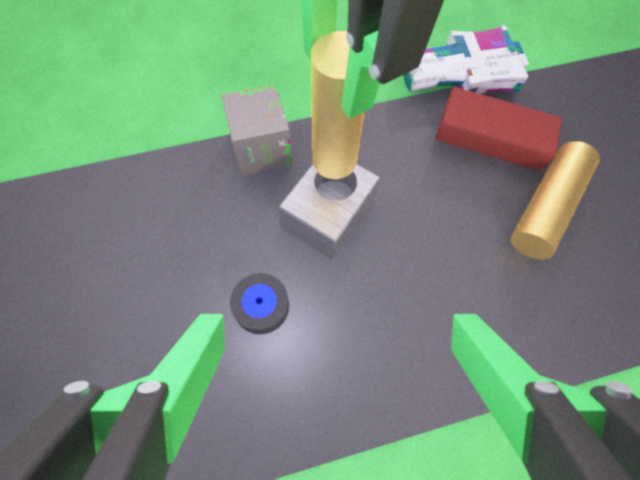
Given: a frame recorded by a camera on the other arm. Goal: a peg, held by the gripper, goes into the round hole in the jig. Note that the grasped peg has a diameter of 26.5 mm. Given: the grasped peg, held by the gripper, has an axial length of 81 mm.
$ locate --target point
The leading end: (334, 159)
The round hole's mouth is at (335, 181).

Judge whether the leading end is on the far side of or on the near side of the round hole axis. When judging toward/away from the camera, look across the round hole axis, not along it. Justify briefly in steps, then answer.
Leading end at (334, 159), round hole at (335, 181)
Gap along the axis ≈ 15.1 mm
Pushed straight in, it lands at (333, 172)
Its miss has a component of 8.3 px to the far side
Scale that way ≈ 1.39 px/mm
Offset = 8.3 / 1.39 = 6.0 mm
Final answer: Far side
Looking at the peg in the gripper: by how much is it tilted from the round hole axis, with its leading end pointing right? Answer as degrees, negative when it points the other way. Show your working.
Leading end at (334, 159)
50 mm back along its center line: (338, 103)
If it were straight, that would be at (339, 102)
The difference has a component of 1.3 px left
At about 2.04 px/mm, that's 1.3 / 2.04 = 0.6 mm
Its rear end leans asin(0.6 / 50) = 1° that way, so its leading end points right
Final answer: +1
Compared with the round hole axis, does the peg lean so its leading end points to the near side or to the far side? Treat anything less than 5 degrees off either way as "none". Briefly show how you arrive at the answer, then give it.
If it were straight, the peg would be seen about 33° from end-on
It's seen about 33° from end-on
Its rear end leans 33 - 33 = 0°
Final answer: none
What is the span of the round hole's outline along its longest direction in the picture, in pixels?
43
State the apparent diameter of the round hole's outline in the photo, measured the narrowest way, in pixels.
37
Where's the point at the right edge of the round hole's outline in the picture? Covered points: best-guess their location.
(357, 183)
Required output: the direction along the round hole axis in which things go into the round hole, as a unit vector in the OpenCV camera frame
[-0.02, 0.39, 0.92]
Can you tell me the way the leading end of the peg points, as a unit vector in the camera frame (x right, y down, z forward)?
[-0.01, 0.39, 0.92]
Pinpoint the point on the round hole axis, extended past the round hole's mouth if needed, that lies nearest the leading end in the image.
(337, 168)
